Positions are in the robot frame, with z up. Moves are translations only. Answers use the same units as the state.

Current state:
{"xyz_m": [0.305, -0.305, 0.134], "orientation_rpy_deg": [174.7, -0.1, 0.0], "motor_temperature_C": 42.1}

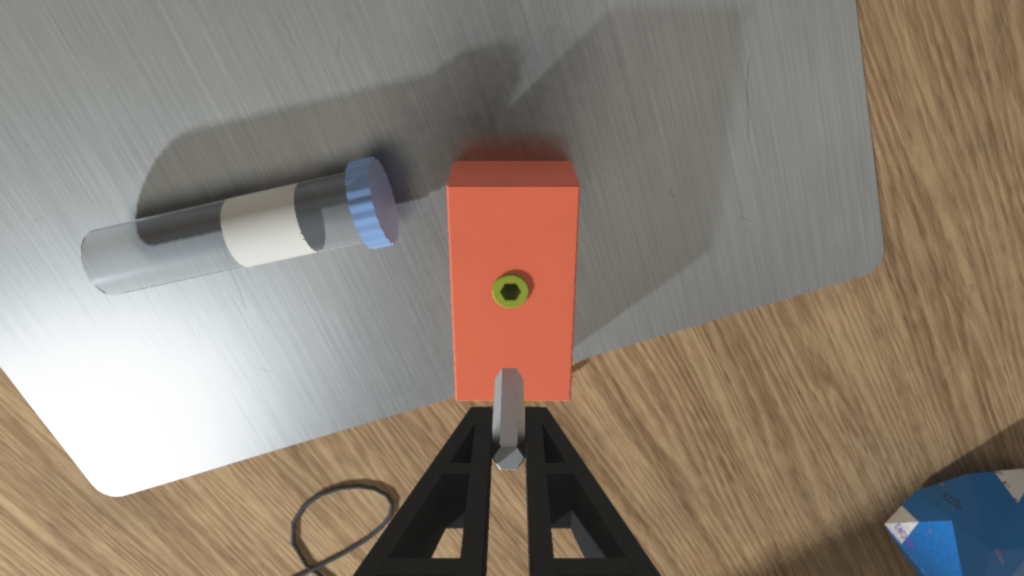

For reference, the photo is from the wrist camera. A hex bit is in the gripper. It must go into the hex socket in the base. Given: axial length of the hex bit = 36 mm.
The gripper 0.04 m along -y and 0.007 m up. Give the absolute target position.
[0.305, -0.345, 0.141]
